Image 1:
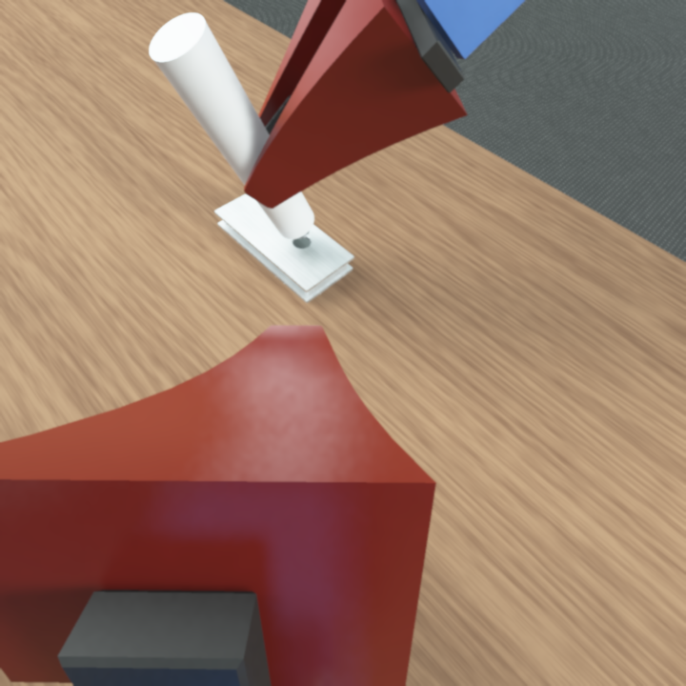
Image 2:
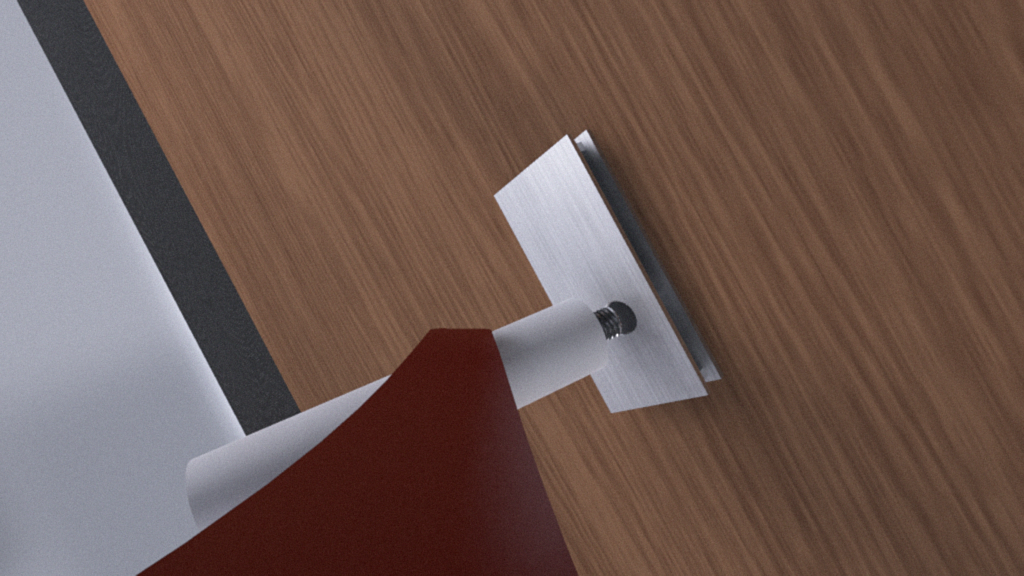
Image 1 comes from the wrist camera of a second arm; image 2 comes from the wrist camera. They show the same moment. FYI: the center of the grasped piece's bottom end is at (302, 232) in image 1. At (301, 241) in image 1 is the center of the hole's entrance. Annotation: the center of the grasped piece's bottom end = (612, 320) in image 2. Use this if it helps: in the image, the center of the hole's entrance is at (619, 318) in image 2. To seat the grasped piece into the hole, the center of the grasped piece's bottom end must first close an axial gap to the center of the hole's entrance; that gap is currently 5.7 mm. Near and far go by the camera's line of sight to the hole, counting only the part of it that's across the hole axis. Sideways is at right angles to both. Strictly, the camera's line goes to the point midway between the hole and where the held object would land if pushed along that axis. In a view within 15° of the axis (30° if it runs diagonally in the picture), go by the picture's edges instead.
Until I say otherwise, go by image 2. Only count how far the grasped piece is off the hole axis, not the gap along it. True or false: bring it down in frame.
True
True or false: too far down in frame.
False
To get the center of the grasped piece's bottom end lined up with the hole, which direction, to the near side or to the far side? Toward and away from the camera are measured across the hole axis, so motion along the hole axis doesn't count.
far side
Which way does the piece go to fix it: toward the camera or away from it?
Away from the camera, 1.8 mm.
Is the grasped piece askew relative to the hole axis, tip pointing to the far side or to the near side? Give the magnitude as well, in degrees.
near side, 20.2°
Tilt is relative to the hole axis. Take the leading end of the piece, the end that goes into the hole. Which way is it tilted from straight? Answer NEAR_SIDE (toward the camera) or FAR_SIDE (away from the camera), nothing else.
NEAR_SIDE
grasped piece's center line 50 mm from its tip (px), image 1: (264, 173)
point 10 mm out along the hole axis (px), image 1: (301, 229)
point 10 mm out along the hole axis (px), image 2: (602, 330)
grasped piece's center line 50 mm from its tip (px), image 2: (465, 387)
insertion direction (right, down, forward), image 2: [0.66, -0.35, 0.67]
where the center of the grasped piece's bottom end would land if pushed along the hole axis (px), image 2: (621, 313)
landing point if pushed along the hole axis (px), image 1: (302, 239)
